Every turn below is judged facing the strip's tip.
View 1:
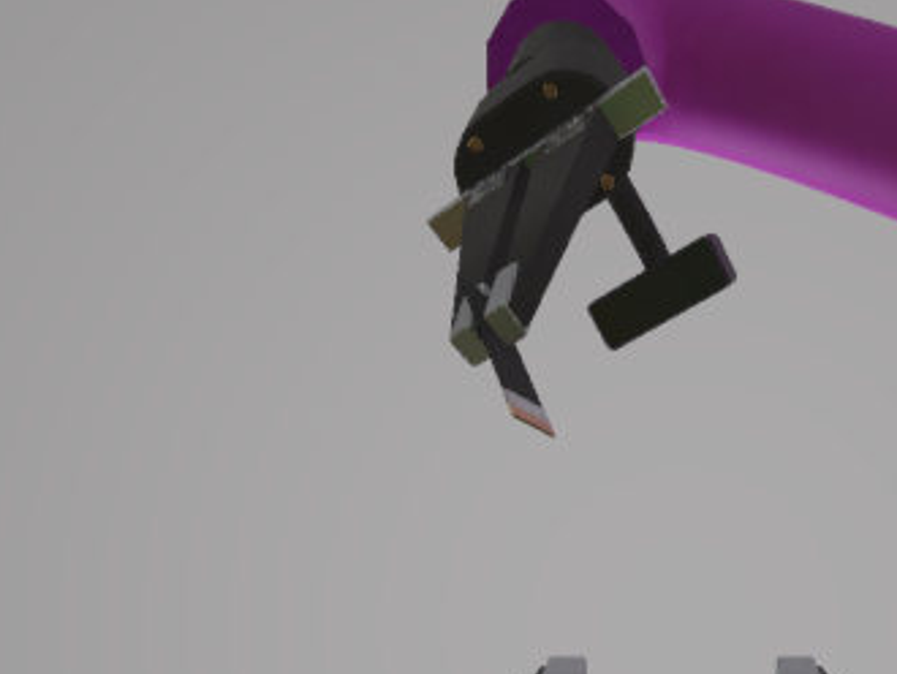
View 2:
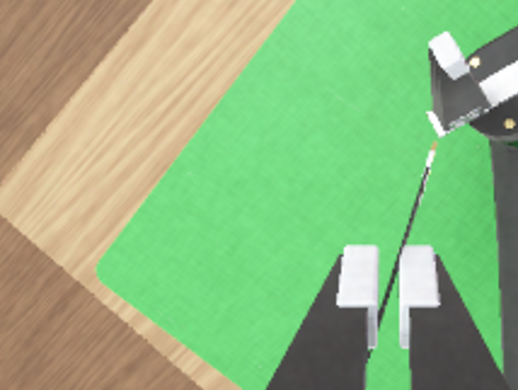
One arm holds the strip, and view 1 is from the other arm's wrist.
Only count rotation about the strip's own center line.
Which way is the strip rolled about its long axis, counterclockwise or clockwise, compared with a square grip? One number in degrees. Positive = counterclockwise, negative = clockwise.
10

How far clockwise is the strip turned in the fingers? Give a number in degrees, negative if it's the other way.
-10
